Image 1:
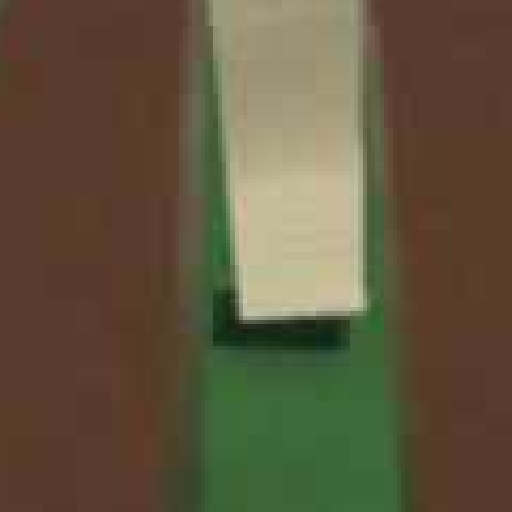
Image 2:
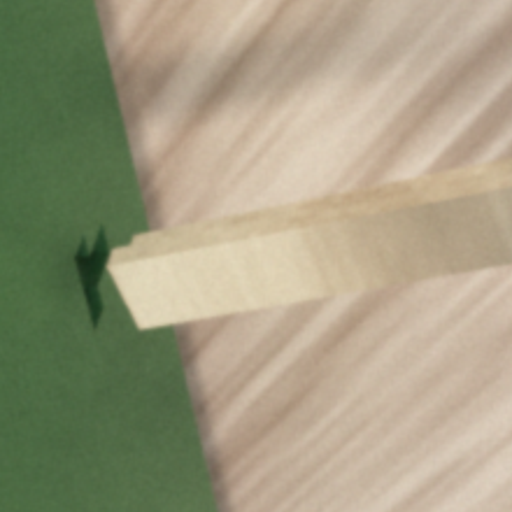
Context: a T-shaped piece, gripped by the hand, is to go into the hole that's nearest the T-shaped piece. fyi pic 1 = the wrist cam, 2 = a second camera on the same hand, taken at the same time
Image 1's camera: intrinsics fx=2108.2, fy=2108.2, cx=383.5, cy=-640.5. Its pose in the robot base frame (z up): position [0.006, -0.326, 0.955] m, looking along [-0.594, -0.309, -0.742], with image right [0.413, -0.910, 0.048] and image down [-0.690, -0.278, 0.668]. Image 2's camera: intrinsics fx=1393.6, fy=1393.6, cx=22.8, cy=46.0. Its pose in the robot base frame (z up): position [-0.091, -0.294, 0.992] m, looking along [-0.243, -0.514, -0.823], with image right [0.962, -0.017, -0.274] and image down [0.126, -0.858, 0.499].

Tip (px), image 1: (300, 255)
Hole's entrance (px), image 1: (279, 280)
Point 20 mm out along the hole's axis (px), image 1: (338, 116)
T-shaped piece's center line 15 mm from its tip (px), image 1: (293, 129)
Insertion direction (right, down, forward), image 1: [-0.20, 0.74, 0.65]
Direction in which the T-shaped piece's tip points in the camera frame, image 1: [0.00, 0.75, 0.66]
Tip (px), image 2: (131, 271)
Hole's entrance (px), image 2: (95, 265)
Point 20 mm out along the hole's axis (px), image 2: (319, 262)
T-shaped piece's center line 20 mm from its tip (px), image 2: (348, 229)
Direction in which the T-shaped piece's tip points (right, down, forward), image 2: [-0.87, 0.24, 0.42]
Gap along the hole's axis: 3 mm
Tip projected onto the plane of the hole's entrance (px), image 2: (97, 272)
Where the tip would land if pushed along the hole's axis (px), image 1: (291, 280)

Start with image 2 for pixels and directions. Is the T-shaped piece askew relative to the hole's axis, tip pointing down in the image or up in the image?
Down

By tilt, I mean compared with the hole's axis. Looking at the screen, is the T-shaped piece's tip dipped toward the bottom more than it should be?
Yes

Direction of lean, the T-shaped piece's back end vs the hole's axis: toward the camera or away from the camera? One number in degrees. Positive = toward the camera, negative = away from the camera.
7

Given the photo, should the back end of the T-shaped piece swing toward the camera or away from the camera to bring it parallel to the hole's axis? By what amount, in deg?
Away, 7 deg

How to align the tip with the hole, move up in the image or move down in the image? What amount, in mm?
Up, 1 mm

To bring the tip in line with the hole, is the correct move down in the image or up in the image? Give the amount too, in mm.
Up, 1 mm

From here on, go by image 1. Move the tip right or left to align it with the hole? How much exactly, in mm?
Left, 1 mm

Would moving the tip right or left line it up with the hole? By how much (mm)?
Left, 1 mm
